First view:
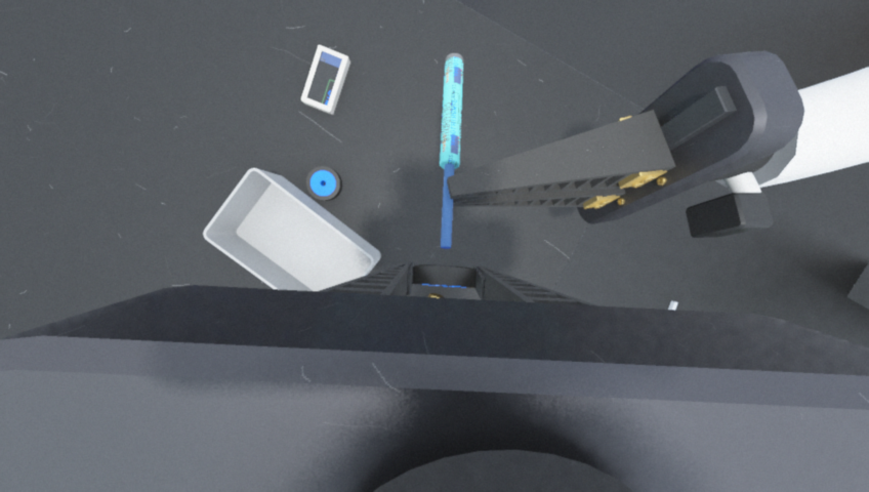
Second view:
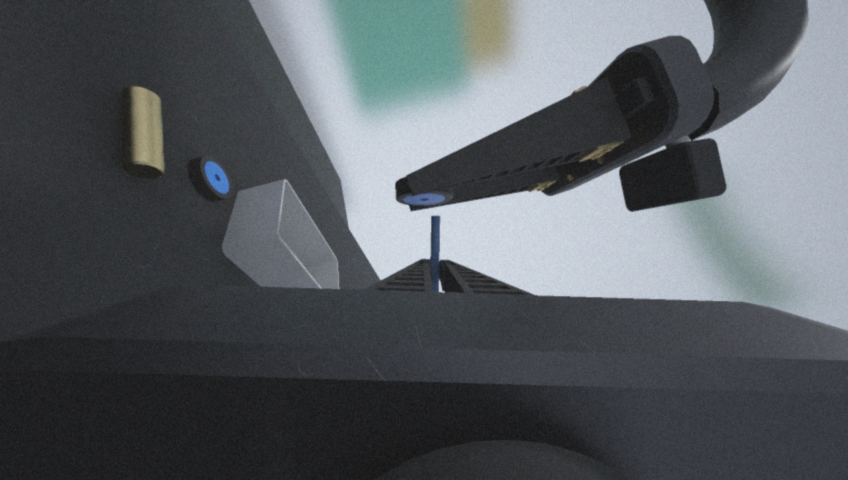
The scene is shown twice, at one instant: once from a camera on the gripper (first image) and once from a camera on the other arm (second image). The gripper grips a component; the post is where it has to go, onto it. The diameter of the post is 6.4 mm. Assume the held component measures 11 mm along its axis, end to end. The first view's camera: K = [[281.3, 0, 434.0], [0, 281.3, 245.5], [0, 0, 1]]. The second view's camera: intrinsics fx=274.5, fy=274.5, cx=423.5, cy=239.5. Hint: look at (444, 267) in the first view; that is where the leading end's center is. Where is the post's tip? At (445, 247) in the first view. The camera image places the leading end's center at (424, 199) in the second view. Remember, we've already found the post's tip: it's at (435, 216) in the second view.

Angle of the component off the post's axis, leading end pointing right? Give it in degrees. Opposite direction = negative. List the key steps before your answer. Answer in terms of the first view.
Leading end at (444, 267)
10 mm back along its center line: (443, 283)
If it were straight, that would be at (444, 283)
The difference has a component of 0.2 px left
At about 1.63 px/mm, that's 0.2 / 1.63 = 0.1 mm
Its tail end leans asin(0.1 / 10) = 1° that way, so its leading end points right
=> +1
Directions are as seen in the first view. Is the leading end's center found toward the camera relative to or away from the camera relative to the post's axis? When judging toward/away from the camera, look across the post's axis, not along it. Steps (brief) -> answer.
The first view: leading end at (444, 267), post at (445, 247)
The second view: leading end at (424, 199), post at (435, 216)
Let g be the gap along the axis, d the offset away from the first view's camera, and s the offset to the right in the first view
s ≈ 0.0 mm
In the first view it looks 12.7 mm out along the axis: 0.98 g + 0.21 d = 12.7
In the second view it looks -8.2 mm across the axis (right is positive): -0.99 d + 0.16 s = -8.2
Solving: g = 11.2 mm, d = 8.3 mm
=> Away
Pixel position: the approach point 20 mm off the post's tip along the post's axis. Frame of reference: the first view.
(444, 280)
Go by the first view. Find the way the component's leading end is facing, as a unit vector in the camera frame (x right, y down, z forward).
[0.06, -0.99, 0.15]
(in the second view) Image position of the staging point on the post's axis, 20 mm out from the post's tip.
(436, 187)
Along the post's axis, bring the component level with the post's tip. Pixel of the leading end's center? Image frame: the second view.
(423, 215)
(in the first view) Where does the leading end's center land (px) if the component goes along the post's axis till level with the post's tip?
(445, 250)
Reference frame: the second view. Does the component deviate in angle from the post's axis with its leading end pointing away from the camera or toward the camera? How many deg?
0°
